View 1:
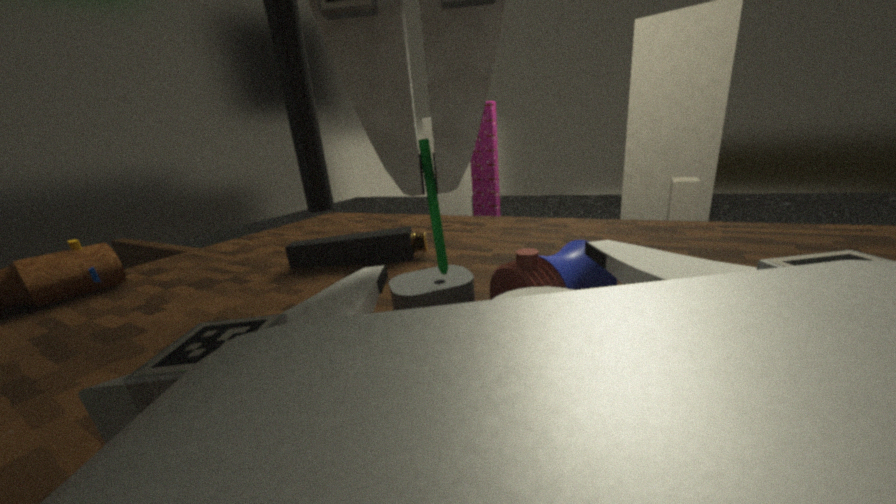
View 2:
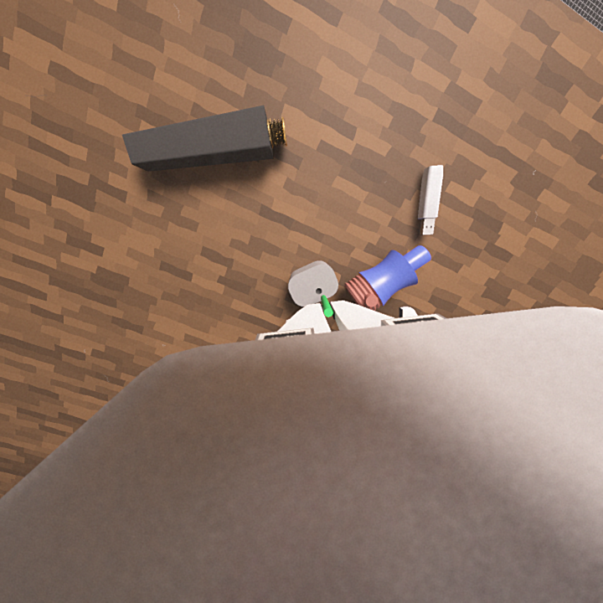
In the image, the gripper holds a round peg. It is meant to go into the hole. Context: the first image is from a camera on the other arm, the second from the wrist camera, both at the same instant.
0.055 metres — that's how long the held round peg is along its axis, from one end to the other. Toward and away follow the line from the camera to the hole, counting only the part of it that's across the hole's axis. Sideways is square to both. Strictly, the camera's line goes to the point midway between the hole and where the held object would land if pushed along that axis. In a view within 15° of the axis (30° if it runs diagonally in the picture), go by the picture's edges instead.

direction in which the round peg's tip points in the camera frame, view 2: [0.06, -0.16, 0.99]
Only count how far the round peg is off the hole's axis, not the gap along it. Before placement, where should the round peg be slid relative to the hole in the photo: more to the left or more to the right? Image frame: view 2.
It should be slid more to the left.
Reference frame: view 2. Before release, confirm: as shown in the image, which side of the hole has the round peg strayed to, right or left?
Right
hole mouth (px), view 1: (439, 281)
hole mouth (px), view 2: (318, 291)
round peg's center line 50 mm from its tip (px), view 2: (327, 310)
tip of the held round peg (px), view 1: (444, 274)
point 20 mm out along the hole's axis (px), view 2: (321, 298)
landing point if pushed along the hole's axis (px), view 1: (445, 284)
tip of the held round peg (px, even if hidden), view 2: (323, 297)
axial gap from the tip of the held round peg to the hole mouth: 4.9 mm
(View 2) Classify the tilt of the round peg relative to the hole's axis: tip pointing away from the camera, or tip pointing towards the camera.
away
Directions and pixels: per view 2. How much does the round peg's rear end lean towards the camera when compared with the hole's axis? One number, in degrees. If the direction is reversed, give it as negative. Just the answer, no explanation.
9.4
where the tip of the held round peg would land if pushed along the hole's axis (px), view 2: (322, 295)
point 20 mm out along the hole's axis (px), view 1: (435, 237)
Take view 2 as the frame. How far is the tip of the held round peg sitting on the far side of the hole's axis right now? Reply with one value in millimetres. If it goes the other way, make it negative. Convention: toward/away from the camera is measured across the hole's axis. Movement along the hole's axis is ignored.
4.3
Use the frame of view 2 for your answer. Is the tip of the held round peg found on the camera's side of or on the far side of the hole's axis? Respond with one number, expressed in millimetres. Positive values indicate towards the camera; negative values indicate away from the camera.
-4.3
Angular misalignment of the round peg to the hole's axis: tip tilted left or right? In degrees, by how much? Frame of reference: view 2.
right, 0.7°
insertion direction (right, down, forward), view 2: [-0.02, -0.30, 0.95]
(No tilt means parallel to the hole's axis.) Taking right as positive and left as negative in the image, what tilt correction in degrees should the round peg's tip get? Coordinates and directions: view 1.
-3.0°
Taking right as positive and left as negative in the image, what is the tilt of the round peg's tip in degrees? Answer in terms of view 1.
3.0°
